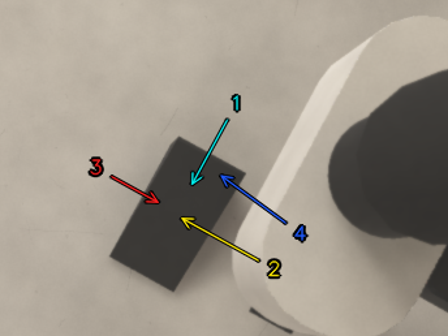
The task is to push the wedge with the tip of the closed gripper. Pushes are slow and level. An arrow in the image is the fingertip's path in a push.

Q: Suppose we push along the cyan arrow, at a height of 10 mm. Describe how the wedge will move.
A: It slides along with almost no turn.
